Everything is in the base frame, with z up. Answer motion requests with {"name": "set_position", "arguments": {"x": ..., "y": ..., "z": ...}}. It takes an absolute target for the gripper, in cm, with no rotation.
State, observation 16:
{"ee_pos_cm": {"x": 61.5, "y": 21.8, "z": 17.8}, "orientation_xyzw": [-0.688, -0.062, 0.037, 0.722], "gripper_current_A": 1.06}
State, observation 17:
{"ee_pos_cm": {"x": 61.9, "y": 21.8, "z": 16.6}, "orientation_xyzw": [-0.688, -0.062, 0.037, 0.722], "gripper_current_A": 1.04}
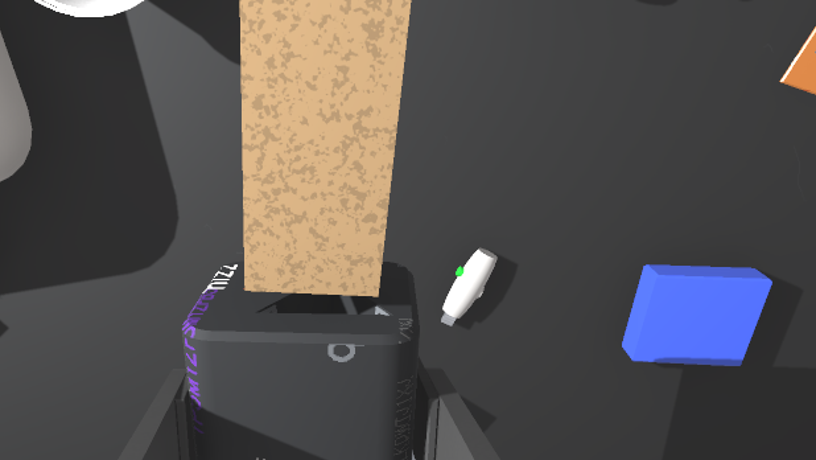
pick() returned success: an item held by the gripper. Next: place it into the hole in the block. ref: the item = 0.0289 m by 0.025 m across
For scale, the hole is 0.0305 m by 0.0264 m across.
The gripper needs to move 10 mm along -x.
{"name": "set_position", "arguments": {"x": 60.9, "y": 21.8, "z": 16.6}}
